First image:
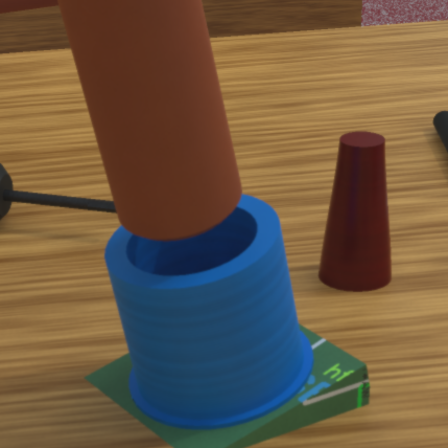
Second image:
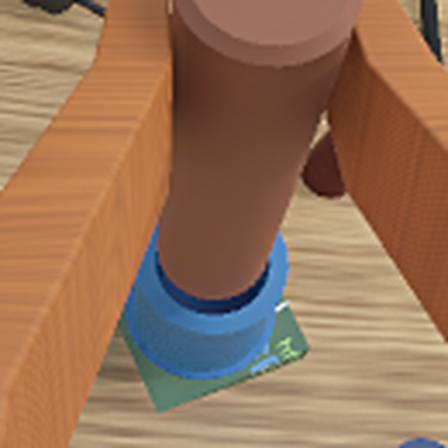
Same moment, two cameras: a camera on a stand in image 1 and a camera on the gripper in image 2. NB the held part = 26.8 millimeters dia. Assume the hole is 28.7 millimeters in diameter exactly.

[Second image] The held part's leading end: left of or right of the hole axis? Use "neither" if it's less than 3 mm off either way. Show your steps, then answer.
Tip at (212, 248), hole at (212, 260)
Gap along the axis ≈ 7.6 mm
Pushed straight in, it lands at (209, 260)
Its miss has a component of 2.8 px left
Scale that way ≈ 4.03 px/mm
Offset = 2.8 / 4.03 = 0.7 mm
=> neither

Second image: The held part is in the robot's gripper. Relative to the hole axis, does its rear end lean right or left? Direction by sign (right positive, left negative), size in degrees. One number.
0

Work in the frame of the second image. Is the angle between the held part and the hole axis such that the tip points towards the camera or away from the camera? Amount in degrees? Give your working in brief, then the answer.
Tip at (212, 248)
50 mm back along its center line: (230, 165)
If it were straight, that would be at (236, 150)
The difference has a component of 15.4 px towards the camera
At about 4.49 px/mm, that's 15.4 / 4.49 = 3.4 mm
Its rear end leans asin(3.4 / 50) = 4° that way, so its tip points away from the camera
=> Away, 4°

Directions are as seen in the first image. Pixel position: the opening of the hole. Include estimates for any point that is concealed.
(191, 238)

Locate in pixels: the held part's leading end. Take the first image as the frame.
(181, 208)

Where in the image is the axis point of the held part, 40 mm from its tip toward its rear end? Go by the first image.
(139, 42)

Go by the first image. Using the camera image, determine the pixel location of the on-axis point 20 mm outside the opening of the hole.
(173, 156)

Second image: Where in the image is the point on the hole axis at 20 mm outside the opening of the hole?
(220, 228)

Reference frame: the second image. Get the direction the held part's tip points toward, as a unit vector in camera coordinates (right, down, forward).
[0.00, 0.49, 0.87]

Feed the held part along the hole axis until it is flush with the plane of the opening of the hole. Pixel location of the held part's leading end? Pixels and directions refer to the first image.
(188, 239)

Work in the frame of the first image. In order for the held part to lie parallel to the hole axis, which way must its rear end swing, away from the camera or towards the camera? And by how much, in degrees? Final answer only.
Away, 4°

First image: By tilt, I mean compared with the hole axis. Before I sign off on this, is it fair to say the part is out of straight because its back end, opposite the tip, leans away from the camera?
No

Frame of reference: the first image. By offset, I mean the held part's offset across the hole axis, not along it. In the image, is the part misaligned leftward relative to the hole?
Yes
